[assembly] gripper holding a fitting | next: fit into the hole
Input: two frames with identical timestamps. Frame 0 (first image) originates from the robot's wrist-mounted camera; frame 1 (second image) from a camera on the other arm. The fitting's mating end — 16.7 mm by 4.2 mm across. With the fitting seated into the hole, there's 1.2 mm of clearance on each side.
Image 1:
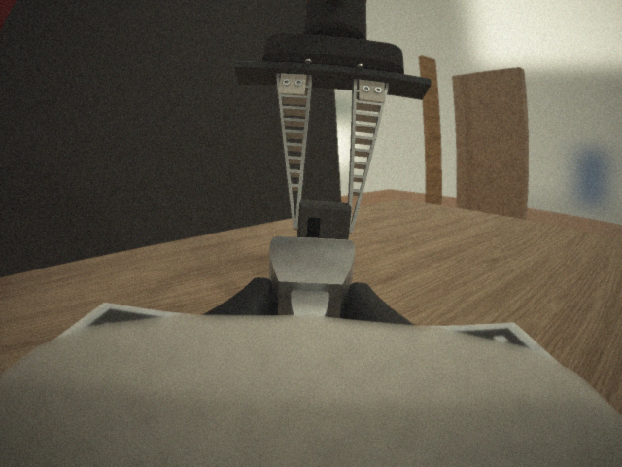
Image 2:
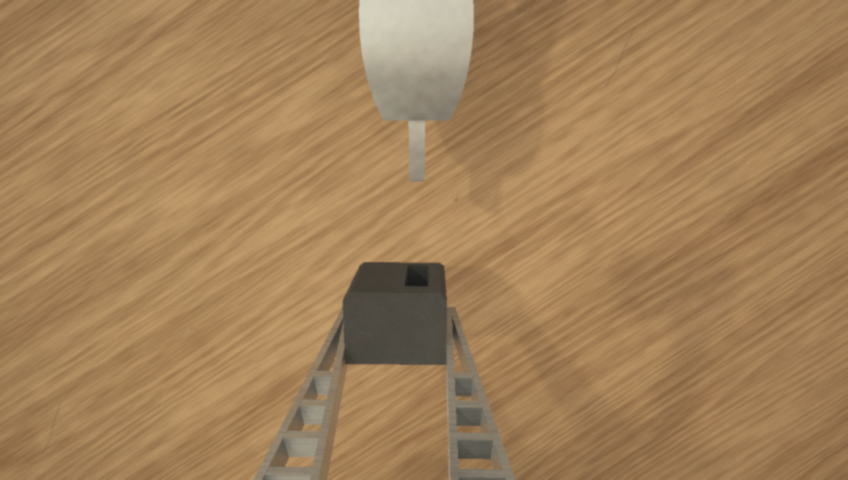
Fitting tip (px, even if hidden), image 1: (311, 255)
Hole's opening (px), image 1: (312, 235)
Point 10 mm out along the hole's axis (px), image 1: (312, 239)
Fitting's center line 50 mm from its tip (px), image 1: (309, 299)
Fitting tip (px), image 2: (416, 177)
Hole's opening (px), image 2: (417, 275)
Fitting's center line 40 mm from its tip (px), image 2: (416, 28)
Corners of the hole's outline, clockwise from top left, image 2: (407, 265), (428, 265), (428, 286), (404, 286)
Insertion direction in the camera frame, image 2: [0.00, 0.97, 0.25]
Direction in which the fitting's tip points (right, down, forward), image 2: [0.00, 0.97, 0.25]
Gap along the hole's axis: 28.6 mm
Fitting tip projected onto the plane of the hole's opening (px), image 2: (417, 272)
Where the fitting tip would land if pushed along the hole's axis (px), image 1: (312, 240)
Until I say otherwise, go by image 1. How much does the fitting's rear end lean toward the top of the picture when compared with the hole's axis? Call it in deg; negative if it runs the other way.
0.0
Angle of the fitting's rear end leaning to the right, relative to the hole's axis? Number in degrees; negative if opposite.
-0.1
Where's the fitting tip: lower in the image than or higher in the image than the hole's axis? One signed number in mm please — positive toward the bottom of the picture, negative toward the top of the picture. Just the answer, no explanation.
3.1
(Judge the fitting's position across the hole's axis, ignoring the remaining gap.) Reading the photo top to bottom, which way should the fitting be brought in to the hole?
Toward the top
